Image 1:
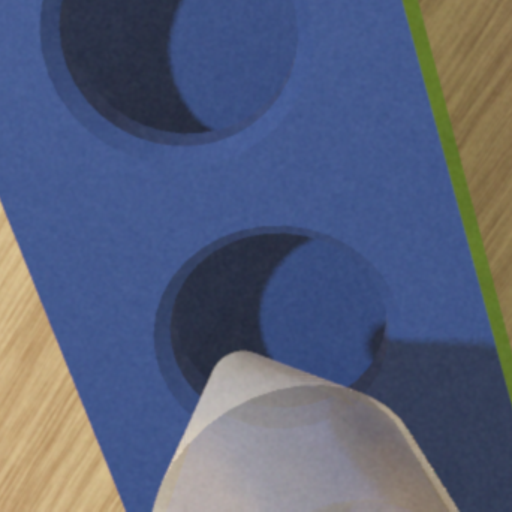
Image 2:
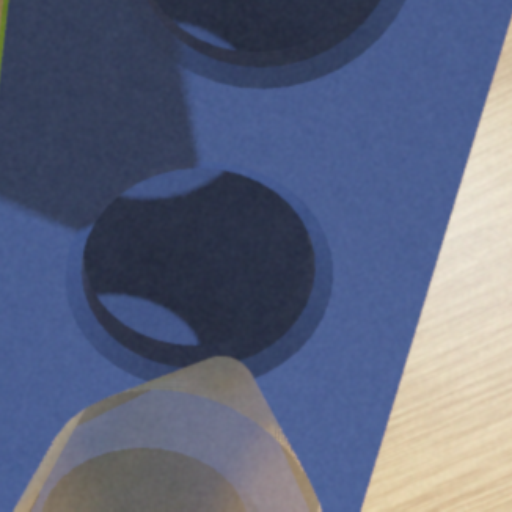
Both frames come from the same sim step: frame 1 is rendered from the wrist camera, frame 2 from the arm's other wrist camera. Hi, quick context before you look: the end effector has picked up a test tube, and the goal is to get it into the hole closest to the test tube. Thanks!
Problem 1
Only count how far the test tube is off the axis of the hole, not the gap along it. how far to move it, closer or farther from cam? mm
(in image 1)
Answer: farther, 2.8 mm

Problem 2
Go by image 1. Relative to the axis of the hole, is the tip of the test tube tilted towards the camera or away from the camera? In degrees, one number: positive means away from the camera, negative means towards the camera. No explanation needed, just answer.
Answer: 2.2

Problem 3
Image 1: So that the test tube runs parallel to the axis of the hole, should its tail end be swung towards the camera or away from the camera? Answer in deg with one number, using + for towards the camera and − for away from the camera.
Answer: -2.2

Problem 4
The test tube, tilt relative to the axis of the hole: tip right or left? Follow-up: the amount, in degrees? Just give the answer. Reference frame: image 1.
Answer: Left, 16.6°

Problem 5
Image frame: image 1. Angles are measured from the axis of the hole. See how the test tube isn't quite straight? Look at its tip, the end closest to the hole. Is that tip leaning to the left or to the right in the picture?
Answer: Left

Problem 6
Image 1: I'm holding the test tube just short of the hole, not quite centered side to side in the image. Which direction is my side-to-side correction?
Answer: Rightward.

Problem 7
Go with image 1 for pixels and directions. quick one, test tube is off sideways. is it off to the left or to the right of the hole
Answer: to the left
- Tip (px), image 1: (239, 376)
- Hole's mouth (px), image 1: (278, 340)
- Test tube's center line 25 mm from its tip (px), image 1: (290, 505)
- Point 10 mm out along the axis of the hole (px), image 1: (275, 380)
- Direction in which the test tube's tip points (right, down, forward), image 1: [-0.29, -0.26, 0.92]
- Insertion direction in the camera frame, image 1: [0.00, -0.28, 0.96]
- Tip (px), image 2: (225, 383)
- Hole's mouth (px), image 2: (198, 280)
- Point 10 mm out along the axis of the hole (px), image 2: (203, 326)
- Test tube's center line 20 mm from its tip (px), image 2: (189, 485)
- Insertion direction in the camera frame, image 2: [0.02, -0.37, 0.93]
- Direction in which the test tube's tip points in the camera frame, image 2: [0.28, -0.24, 0.93]
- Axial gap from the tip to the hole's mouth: 1.45 cm
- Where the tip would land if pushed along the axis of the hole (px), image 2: (216, 312)
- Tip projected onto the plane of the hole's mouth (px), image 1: (248, 319)

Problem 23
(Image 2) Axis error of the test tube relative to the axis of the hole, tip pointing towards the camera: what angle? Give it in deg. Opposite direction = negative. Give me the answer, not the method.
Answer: -8.9
